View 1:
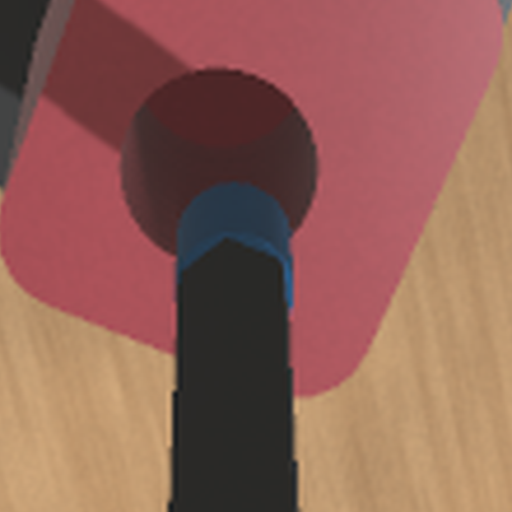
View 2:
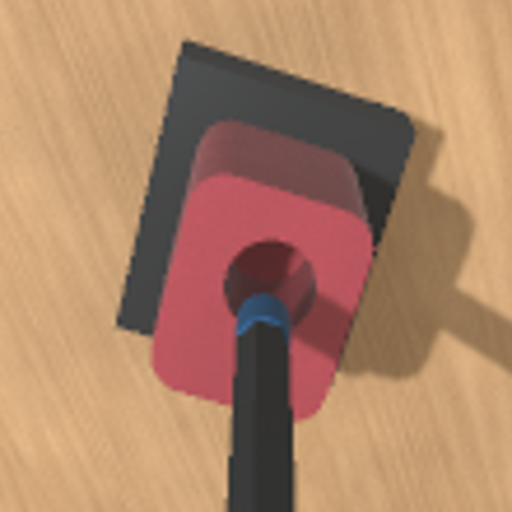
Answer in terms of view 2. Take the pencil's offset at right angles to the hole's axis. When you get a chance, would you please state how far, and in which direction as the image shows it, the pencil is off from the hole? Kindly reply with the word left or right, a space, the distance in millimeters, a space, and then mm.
left 1.3 mm

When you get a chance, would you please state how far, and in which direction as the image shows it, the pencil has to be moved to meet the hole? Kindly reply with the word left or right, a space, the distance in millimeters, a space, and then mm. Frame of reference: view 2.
right 1.3 mm

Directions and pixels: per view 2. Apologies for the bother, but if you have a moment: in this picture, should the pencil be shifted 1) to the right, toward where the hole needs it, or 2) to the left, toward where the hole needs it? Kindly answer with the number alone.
1
